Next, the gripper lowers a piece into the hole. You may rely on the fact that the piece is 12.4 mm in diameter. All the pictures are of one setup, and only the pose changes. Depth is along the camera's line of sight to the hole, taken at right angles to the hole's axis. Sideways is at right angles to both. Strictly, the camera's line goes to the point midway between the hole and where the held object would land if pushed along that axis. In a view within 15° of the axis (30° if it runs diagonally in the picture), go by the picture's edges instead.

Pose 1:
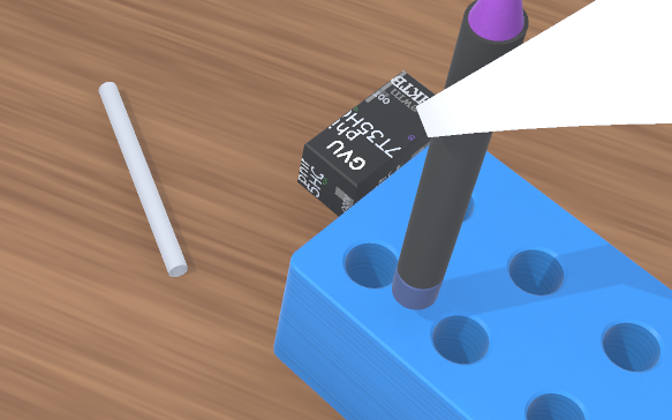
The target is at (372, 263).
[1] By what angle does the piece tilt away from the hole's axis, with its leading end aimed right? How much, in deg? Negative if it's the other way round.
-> 2

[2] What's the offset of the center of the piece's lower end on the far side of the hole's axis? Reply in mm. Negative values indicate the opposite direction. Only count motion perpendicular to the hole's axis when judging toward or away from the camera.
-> -10.9

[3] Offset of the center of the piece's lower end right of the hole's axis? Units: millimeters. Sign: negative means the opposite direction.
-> 13.2
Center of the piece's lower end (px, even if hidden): (414, 291)
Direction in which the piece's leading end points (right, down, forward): [0.05, 0.47, 0.88]

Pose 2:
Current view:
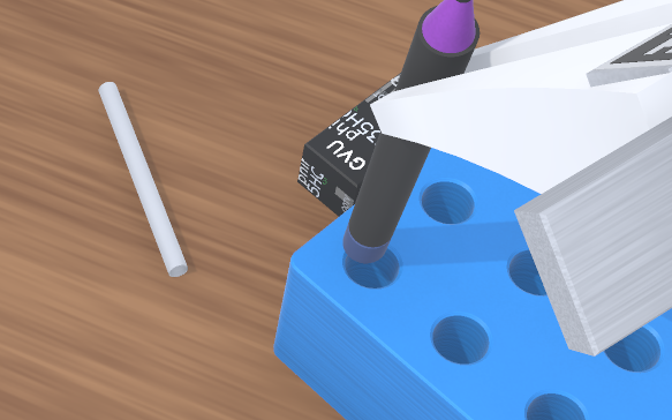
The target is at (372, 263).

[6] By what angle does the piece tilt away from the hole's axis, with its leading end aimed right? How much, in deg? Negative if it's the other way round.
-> -3

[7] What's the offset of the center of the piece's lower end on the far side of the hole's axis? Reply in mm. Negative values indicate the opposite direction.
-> 3.3

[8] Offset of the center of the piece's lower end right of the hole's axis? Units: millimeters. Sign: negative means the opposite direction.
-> -3.7
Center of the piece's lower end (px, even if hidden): (364, 244)
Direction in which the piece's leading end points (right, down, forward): [0.02, 0.34, 0.94]

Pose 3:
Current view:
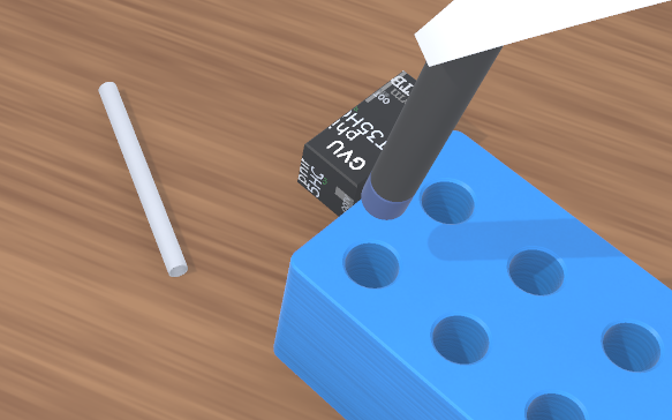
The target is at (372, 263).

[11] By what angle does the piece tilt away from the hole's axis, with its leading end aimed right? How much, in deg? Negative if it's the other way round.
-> -6

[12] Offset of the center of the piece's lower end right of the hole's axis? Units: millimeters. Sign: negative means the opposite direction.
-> -2.0
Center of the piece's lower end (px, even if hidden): (383, 199)
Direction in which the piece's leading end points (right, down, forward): [-0.03, 0.31, 0.95]

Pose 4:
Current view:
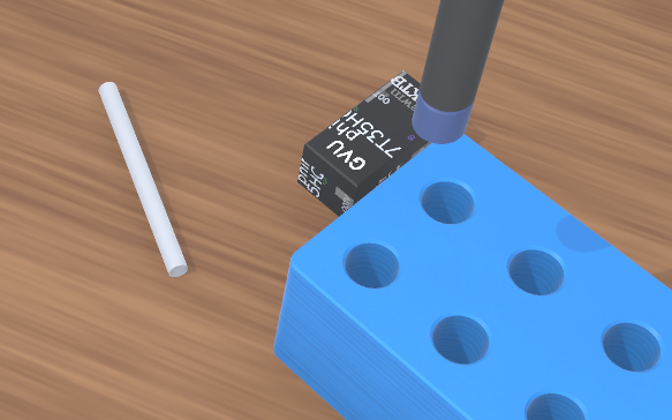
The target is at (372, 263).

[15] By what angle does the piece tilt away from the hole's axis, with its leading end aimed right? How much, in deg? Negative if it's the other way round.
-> 2

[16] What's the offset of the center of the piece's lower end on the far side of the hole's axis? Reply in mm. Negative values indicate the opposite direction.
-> -3.9

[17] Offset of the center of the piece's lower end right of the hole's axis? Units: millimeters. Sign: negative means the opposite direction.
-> 5.3
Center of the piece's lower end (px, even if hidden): (438, 126)
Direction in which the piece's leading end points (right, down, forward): [0.04, 0.51, 0.86]

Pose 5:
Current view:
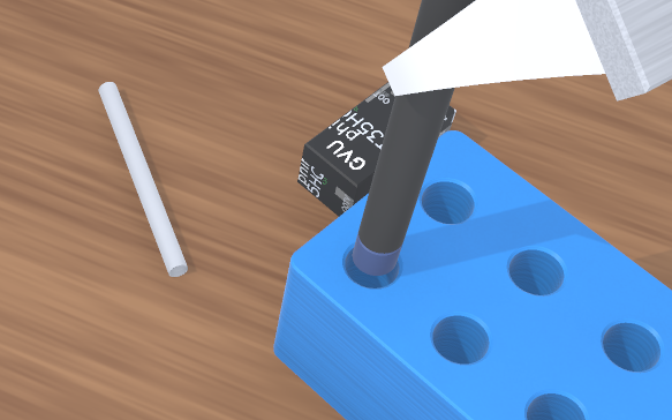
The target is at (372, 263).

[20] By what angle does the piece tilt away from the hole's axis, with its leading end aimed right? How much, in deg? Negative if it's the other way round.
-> 0

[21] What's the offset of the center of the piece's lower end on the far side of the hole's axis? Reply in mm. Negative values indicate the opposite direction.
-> 0.0

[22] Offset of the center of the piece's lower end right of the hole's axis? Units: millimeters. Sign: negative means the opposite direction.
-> 0.0
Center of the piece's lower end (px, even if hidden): (374, 259)
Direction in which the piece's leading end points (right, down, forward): [0.01, 0.50, 0.87]
